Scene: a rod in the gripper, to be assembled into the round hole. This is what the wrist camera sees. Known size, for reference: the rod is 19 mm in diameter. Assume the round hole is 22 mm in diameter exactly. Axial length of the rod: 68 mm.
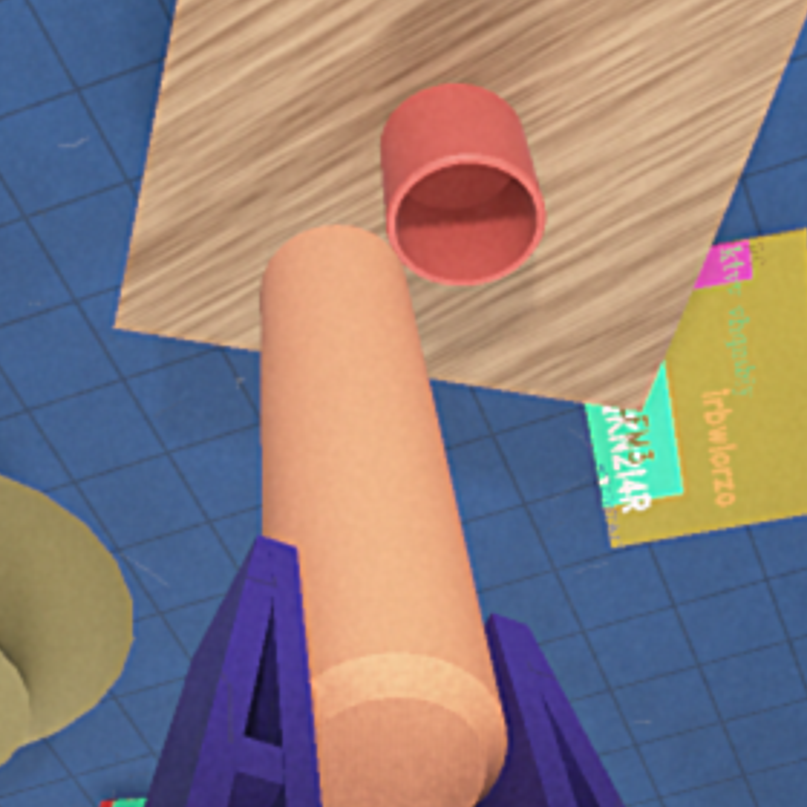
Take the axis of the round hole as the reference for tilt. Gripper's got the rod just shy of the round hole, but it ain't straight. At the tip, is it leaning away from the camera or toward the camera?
Away

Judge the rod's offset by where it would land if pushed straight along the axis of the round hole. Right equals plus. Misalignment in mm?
-19.5 mm

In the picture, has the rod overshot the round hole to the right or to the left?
It has overshot to the left.

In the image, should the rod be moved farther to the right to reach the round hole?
Yes

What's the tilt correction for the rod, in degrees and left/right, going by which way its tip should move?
4° right

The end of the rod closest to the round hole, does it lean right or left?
It leans left.

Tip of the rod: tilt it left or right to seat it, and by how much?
Right by 4°

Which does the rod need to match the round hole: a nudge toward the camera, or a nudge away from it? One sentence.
It needs a nudge away from the camera.
